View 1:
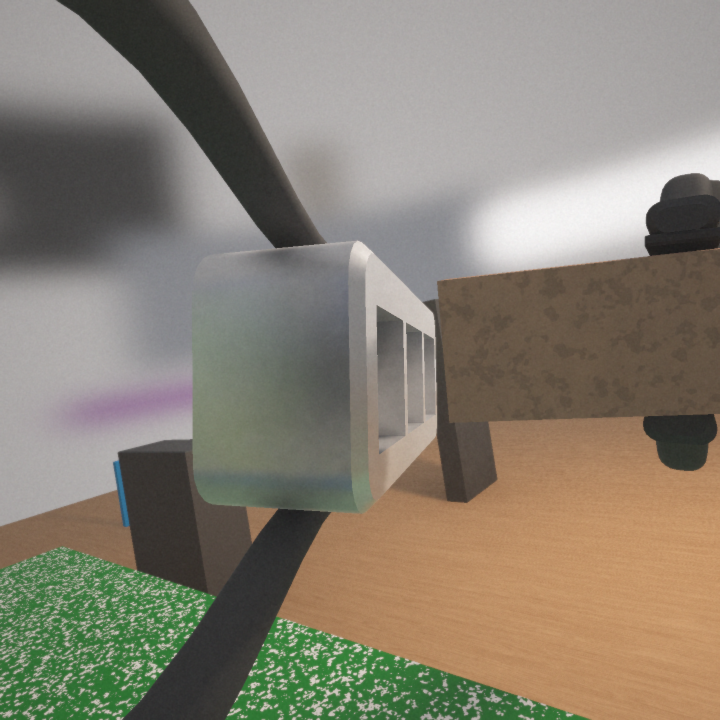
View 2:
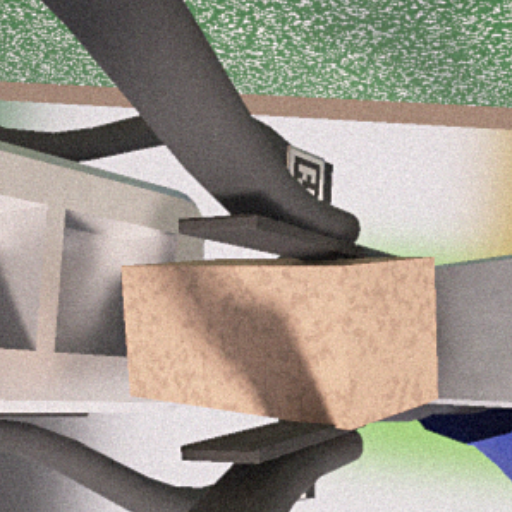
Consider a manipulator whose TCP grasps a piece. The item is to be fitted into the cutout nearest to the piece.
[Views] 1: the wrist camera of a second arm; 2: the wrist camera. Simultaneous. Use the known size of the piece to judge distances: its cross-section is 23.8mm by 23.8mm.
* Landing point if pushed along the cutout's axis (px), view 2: (137, 324)
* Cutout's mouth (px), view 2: (120, 288)
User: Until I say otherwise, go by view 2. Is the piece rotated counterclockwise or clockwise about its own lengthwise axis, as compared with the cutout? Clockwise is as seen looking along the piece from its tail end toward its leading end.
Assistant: Counterclockwise
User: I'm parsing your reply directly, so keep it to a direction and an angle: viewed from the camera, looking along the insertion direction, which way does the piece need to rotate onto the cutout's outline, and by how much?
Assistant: clockwise 11.7°
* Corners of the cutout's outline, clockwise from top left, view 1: (376, 304), (403, 320), (405, 435), (379, 454)
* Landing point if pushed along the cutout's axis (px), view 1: (387, 345)
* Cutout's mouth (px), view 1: (392, 378)
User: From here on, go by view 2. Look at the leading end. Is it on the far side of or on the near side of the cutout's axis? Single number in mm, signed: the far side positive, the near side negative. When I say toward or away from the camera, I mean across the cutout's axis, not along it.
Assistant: 4.0
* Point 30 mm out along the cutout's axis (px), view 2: (226, 284)
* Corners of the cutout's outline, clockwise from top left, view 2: (65, 209), (177, 233), (168, 359), (54, 352)
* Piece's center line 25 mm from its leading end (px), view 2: (272, 330)
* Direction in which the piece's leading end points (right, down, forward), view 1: [-0.96, 0.07, 0.27]
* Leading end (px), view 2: (176, 323)
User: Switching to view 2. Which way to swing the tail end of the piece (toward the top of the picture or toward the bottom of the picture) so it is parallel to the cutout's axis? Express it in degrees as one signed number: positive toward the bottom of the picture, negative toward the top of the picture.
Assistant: -2.6
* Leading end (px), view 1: (449, 343)
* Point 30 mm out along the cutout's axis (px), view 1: (549, 376)
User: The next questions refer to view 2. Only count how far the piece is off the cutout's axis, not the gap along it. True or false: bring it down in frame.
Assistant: False
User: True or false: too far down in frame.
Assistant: True
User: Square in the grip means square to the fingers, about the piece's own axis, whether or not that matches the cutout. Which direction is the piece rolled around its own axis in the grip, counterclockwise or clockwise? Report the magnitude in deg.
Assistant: Counterclockwise, 6.9°
